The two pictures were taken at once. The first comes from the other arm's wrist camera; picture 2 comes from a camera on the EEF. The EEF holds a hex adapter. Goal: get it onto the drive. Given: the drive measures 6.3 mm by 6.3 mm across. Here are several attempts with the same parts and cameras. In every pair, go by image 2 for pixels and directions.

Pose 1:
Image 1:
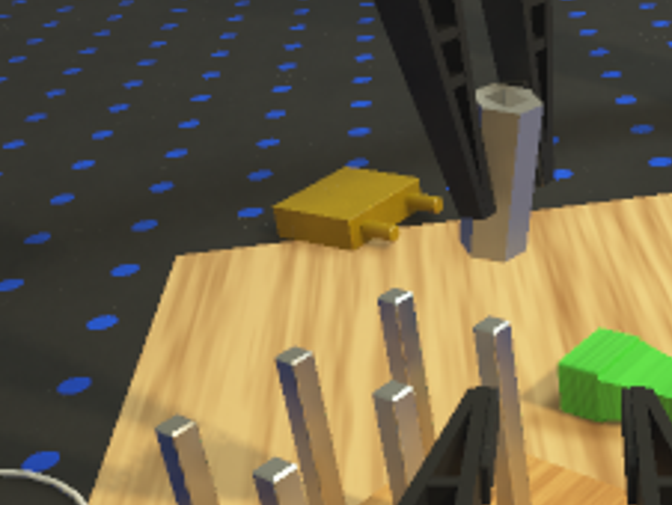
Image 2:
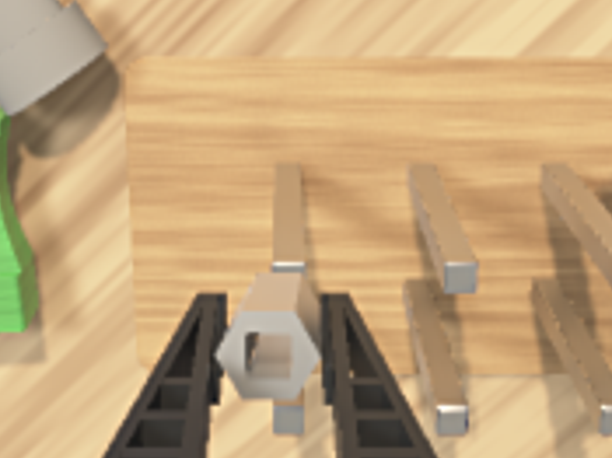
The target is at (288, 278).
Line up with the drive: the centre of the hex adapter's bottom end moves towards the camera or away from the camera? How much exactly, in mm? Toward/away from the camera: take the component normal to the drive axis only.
1.7 mm away

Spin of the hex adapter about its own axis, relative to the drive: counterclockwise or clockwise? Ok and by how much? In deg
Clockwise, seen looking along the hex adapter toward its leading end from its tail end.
0°

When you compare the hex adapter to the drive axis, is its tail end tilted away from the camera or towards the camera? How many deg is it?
12° towards
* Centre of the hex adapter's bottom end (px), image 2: (279, 310)
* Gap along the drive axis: 18.8 mm

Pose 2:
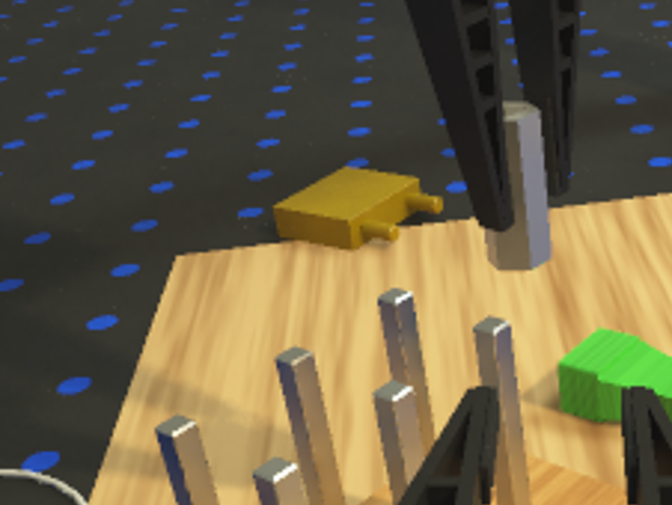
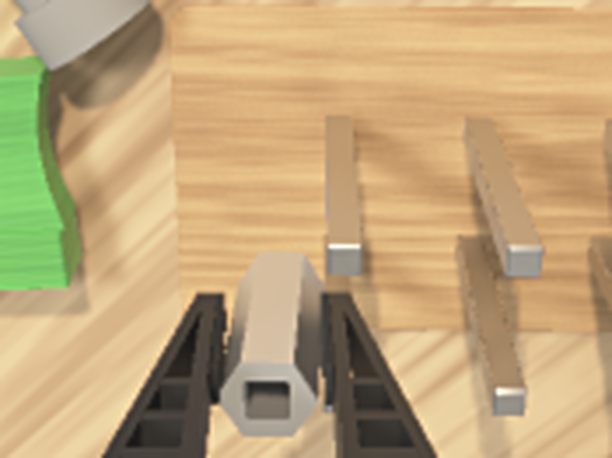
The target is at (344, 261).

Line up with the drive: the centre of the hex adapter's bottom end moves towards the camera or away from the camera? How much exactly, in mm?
1.0 mm away

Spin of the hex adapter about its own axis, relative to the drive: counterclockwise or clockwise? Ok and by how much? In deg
0°

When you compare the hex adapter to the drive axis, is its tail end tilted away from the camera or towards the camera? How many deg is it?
1° away
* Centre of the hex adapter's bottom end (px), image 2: (281, 285)
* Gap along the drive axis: 11.3 mm

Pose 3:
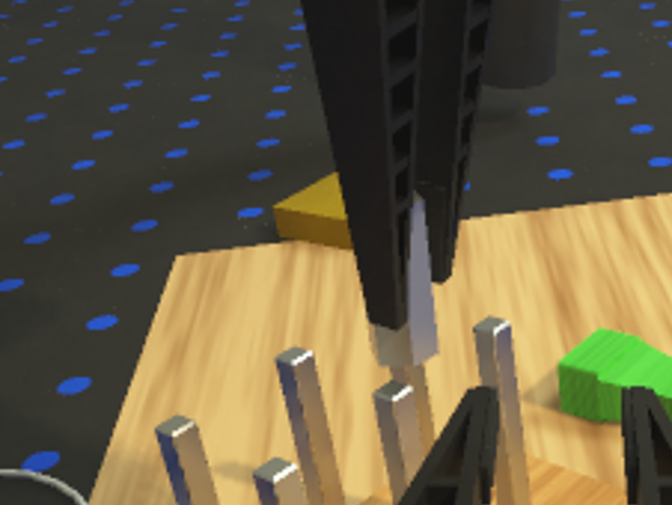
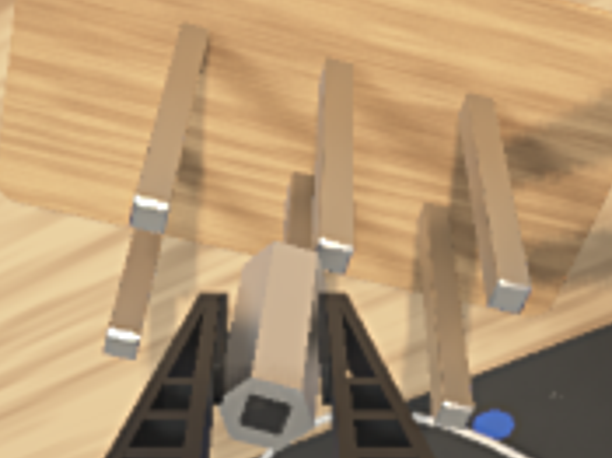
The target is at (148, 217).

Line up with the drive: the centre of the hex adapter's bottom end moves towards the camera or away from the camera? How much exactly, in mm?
4.6 mm towards

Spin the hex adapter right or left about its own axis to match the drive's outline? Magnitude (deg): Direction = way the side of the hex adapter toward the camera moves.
2° left

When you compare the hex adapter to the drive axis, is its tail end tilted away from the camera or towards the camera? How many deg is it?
1° towards
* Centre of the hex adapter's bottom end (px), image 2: (285, 275)
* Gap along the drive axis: 4.0 mm

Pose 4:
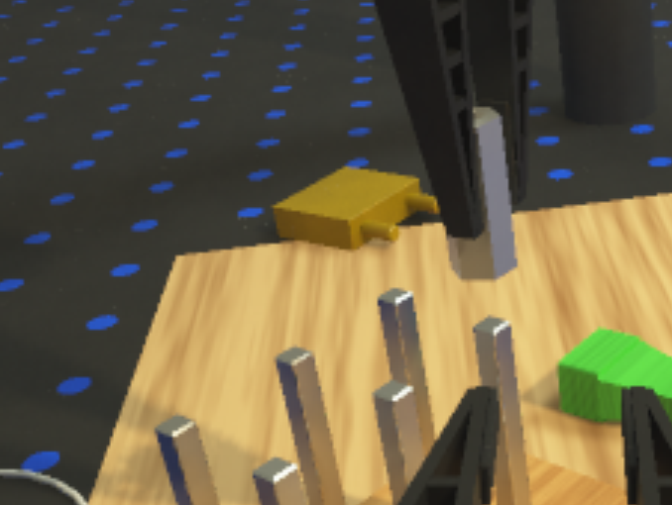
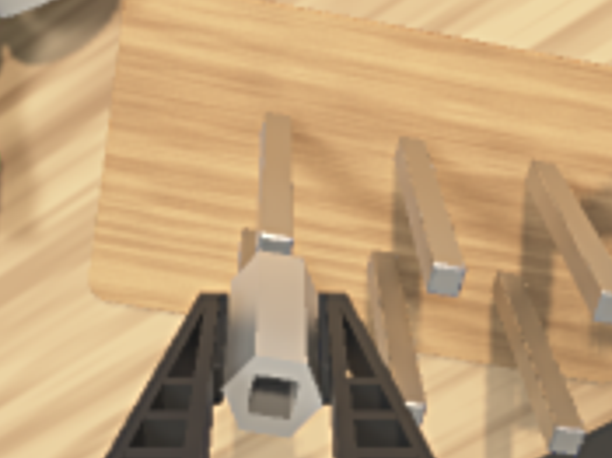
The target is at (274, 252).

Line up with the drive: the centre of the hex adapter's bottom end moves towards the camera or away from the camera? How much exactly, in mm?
0.0 mm

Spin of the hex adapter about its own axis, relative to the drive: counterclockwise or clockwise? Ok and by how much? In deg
0°

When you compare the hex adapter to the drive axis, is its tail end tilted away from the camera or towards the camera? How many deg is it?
0°
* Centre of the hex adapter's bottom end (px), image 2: (274, 287)
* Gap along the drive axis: 13.8 mm
